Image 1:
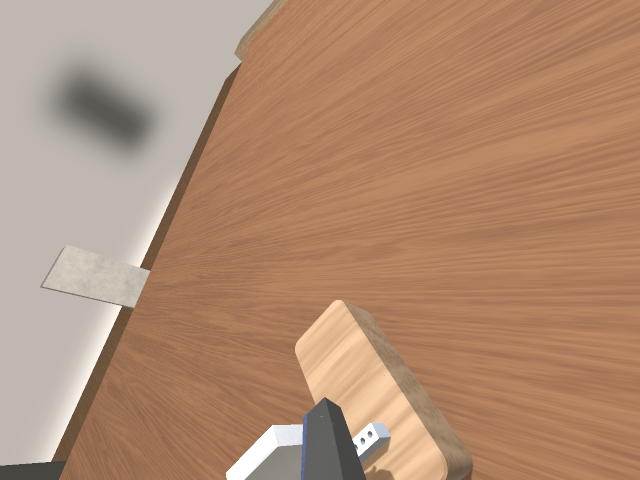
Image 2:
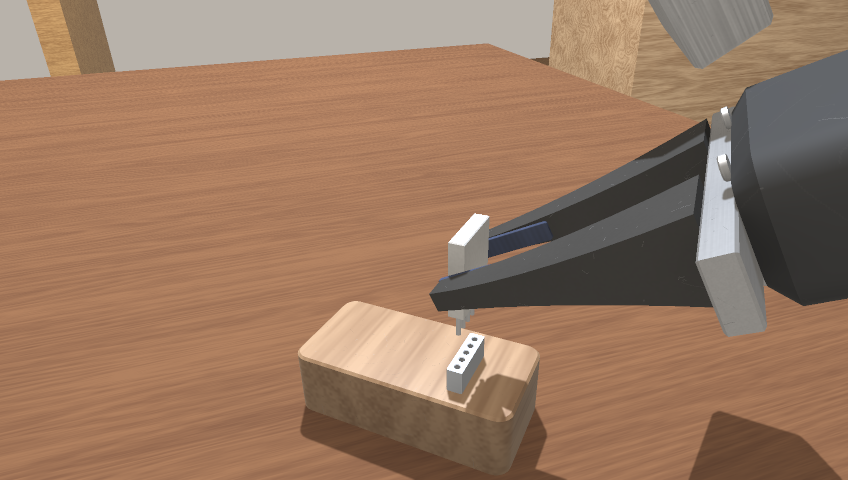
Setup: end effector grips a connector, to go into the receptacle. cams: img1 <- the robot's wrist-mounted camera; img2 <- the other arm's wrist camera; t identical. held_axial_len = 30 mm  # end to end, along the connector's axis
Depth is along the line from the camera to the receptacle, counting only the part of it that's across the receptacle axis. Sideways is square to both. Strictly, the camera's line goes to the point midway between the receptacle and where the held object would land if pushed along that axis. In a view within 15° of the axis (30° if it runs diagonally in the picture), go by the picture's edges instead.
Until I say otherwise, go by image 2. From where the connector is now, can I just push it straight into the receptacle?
Yes. It's lined up and straight, so push it straight in.
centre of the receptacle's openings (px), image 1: (355, 448)
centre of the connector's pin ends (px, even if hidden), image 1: (332, 450)
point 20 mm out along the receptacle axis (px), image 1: (312, 452)
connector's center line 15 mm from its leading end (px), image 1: (296, 454)
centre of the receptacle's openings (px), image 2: (466, 352)
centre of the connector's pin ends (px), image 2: (467, 320)
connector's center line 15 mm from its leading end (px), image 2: (468, 276)
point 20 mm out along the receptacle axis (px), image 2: (467, 295)
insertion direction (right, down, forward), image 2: [0.02, 0.88, 0.47]
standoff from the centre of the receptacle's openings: 11 mm
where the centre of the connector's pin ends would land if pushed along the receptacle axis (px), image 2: (466, 352)
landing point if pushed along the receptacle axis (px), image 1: (355, 448)
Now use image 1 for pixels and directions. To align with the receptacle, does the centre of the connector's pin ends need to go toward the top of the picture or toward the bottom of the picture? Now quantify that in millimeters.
0 mm
